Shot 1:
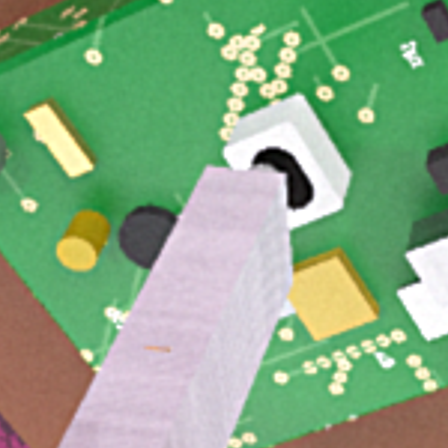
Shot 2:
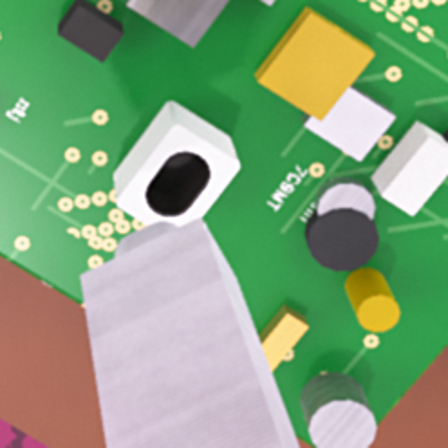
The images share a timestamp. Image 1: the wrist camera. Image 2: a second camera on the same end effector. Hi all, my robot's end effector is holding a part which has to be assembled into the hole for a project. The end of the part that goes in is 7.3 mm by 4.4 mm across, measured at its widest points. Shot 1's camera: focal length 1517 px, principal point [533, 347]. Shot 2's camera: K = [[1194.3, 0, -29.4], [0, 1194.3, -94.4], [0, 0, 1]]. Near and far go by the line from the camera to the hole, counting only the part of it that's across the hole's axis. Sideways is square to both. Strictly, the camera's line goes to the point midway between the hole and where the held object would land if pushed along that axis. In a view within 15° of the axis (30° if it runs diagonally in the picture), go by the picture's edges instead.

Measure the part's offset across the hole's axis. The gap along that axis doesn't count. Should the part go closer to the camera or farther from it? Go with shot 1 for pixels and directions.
Farther
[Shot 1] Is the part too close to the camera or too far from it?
Too close
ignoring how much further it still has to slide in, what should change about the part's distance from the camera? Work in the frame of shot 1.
make it farther
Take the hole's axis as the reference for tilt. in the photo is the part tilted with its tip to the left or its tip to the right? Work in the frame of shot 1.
right
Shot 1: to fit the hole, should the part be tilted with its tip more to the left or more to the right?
left
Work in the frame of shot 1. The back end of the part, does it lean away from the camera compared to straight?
Yes
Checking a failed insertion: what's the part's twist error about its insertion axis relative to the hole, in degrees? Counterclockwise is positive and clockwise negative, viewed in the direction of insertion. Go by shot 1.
-28°
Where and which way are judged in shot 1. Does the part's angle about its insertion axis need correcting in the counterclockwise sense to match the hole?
Yes.
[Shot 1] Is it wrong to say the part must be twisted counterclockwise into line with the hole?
No
